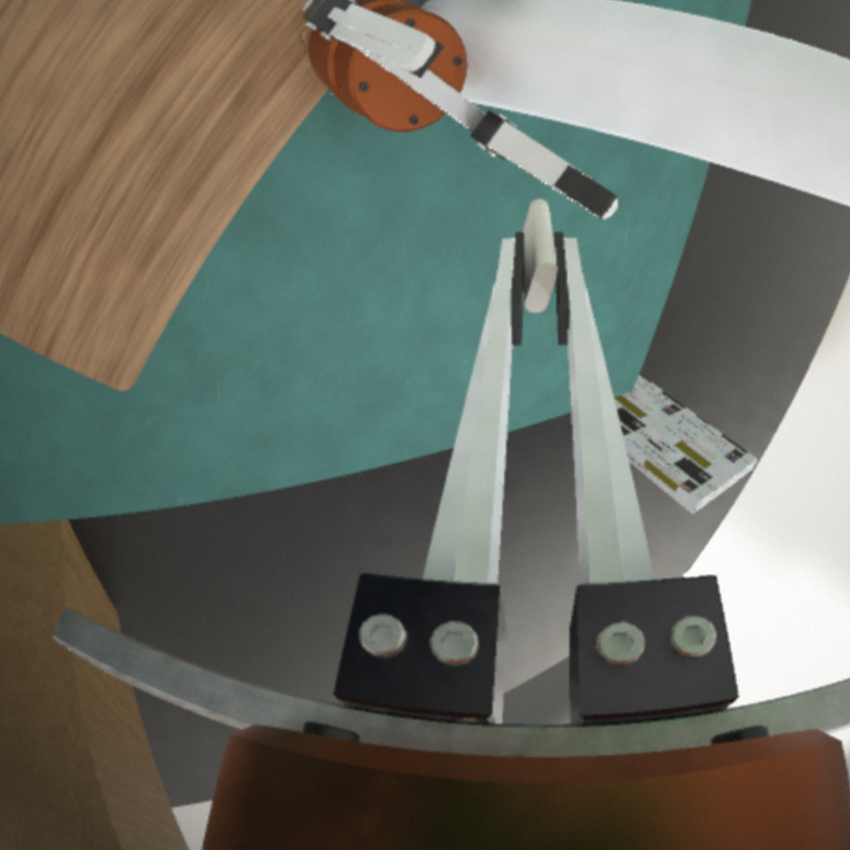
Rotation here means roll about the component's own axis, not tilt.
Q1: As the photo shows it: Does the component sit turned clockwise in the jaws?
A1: yes
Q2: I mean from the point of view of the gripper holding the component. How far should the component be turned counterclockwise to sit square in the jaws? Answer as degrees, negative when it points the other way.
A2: +16
